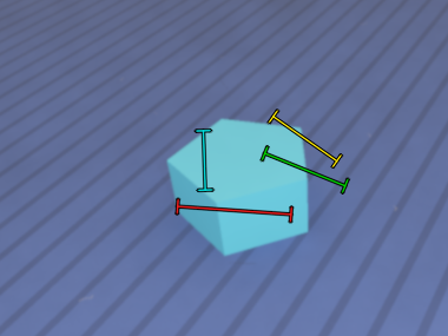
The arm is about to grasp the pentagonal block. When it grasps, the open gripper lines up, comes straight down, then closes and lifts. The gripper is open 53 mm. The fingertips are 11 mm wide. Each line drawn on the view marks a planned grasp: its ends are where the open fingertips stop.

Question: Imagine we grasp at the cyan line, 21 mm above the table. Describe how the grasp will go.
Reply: A finger hits the pentagonal block on the way in.
